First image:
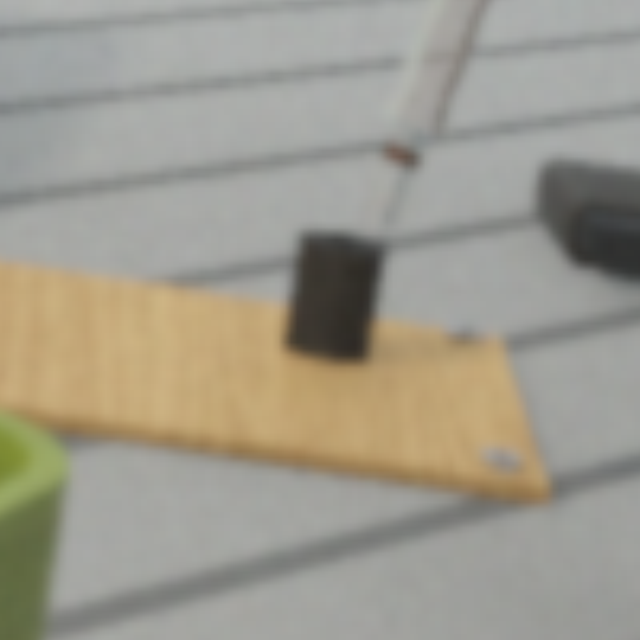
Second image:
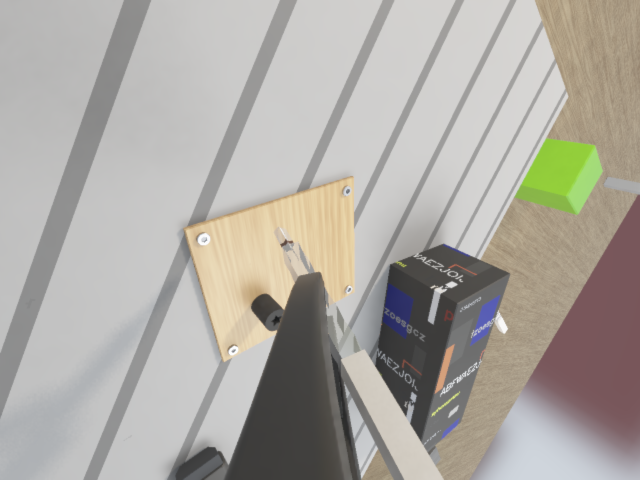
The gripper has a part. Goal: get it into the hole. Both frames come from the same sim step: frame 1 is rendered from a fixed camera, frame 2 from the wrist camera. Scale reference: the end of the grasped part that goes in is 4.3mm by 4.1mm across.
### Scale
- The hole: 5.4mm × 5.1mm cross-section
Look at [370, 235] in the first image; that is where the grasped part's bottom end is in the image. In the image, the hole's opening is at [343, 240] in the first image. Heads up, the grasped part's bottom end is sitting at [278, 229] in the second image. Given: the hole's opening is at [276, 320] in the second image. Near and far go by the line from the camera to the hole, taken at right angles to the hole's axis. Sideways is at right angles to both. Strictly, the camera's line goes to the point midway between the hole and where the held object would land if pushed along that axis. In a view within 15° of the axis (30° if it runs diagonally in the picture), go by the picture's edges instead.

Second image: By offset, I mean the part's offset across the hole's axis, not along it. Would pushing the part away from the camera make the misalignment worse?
No

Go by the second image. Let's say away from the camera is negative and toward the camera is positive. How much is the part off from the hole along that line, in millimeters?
+42.1 mm

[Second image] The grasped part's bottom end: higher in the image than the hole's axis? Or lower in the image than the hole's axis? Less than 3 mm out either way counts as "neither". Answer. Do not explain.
higher

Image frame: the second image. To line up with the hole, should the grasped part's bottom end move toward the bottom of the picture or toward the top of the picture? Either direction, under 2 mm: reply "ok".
down
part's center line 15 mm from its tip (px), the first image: [419, 108]

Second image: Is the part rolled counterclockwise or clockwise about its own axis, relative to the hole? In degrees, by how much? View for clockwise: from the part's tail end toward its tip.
Can't tell exactly from this view: somewhere between 25° clockwise and 9° counterclockwise. I'd look again from closer, or from another side.
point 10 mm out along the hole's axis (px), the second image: [288, 333]
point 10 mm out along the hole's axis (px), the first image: [356, 160]
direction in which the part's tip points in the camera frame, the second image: [-0.40, -0.57, 0.72]
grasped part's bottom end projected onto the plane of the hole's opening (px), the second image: [262, 218]
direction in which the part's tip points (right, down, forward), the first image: [-0.36, 0.93, -0.07]
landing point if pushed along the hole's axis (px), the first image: [354, 336]
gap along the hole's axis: 11.5 mm

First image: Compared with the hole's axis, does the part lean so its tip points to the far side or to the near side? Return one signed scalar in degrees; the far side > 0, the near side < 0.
-11

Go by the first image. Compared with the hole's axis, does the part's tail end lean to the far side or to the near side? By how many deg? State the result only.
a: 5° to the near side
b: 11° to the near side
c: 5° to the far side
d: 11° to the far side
d

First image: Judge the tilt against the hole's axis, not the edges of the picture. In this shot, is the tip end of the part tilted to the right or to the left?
It's tilted to the left.

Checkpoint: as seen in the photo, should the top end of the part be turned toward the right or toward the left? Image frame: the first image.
left

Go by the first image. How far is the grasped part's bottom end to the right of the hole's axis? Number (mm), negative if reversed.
3.0

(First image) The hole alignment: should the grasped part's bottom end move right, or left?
left
